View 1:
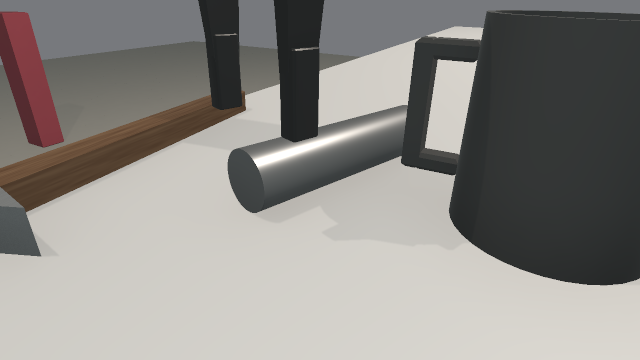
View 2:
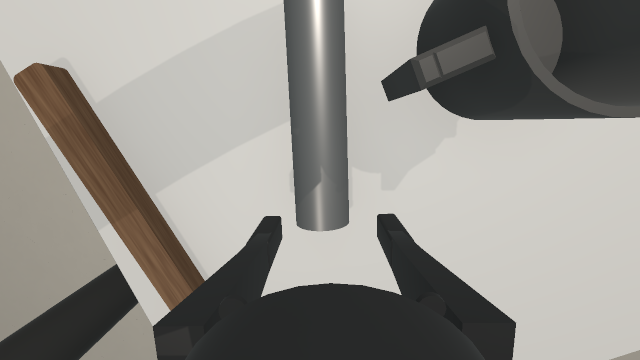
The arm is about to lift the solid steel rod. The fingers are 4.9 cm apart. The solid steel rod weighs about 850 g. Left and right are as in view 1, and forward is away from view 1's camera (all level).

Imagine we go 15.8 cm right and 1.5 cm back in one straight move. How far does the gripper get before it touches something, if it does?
About 6.9 cm
